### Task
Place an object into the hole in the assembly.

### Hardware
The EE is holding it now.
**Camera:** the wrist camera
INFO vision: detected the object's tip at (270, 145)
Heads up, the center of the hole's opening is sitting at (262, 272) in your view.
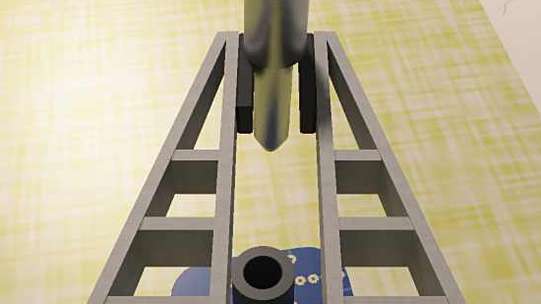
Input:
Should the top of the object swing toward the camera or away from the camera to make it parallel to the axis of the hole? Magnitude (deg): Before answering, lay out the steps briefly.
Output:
If it were straight, the object would be seen about 42° from end-on
It's seen about 39° from end-on
Its top leans 42 - 39 = 3° toward the camera, so its bottom points away from the camera
=> away, 3°

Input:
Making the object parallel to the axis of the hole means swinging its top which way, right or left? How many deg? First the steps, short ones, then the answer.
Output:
Bottom at (270, 145)
20 mm back along its center line: (274, 49)
If it were straight, that would be at (269, 44)
The difference has a component of 4.7 px right
At about 7.55 px/mm, that's 4.7 / 7.55 = 0.6 mm
Its top leans asin(0.6 / 20) = 2° that way, so its bottom points left
=> left, 2°

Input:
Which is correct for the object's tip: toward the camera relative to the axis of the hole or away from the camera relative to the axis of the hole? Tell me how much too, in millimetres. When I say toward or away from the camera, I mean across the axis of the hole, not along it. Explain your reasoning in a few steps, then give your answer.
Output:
Bottom at (270, 145), hole at (262, 272)
Gap along the axis ≈ 24.4 mm
Pushed straight in, it lands at (271, 244)
Its miss has a component of 27.7 px away from the camera
Scale that way ≈ 5.13 px/mm
Offset = 27.7 / 5.13 = 5.4 mm
=> away, 5.4 mm

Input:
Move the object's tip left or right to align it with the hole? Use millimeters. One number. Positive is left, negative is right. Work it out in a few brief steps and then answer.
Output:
Bottom at (270, 145), hole at (262, 272)
Gap along the axis ≈ 24.4 mm
Pushed straight in, it lands at (271, 244)
Its miss has a component of 8.5 px right
Scale that way ≈ 6.1 px/mm
Offset = 8.5 / 6.1 = 1.4 mm
=> 1.4
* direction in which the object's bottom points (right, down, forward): [-0.03, 0.71, 0.71]
